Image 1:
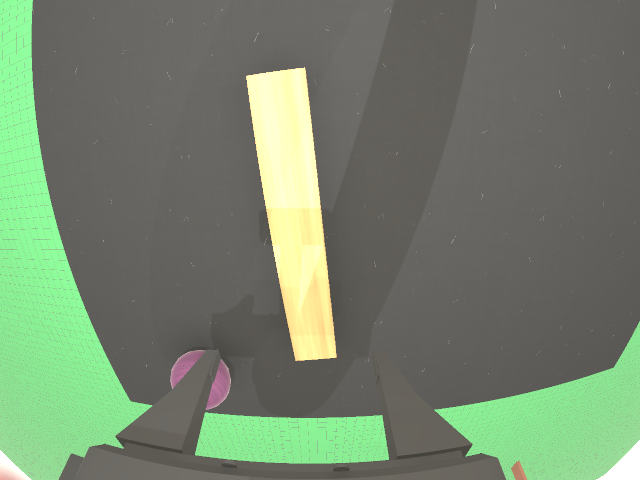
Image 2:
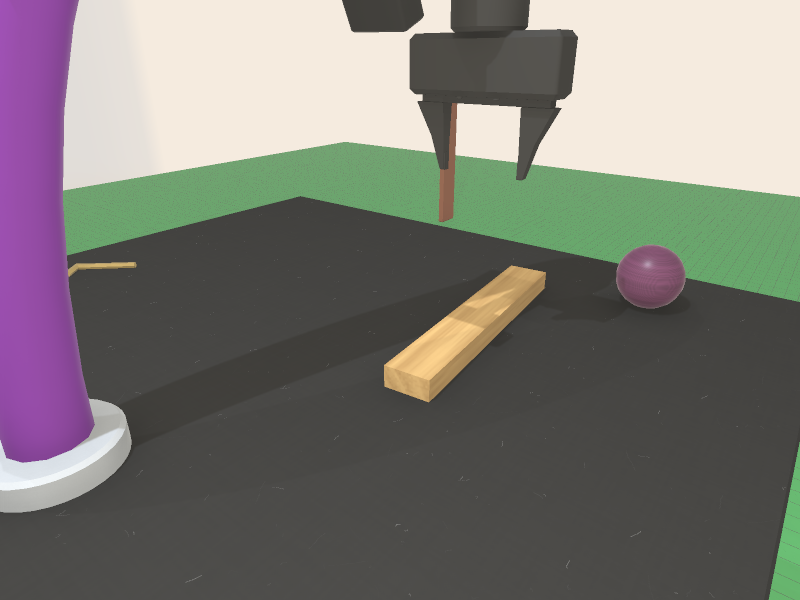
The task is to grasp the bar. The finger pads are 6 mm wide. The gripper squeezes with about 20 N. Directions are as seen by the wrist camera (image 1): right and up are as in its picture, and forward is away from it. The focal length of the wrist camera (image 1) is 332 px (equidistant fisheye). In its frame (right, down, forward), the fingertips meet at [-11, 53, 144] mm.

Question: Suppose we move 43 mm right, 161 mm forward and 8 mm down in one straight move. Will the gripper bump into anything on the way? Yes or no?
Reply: Yes

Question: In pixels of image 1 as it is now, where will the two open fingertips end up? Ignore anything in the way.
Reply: [316, 305] and [390, 303]

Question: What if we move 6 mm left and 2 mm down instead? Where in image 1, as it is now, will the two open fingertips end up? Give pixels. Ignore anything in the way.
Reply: [208, 357] and [358, 360]

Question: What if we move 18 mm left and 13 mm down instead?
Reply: [187, 376] and [332, 382]

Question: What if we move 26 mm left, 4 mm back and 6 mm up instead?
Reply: [164, 339] and [313, 346]

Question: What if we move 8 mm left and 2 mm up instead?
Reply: [204, 348] and [355, 350]
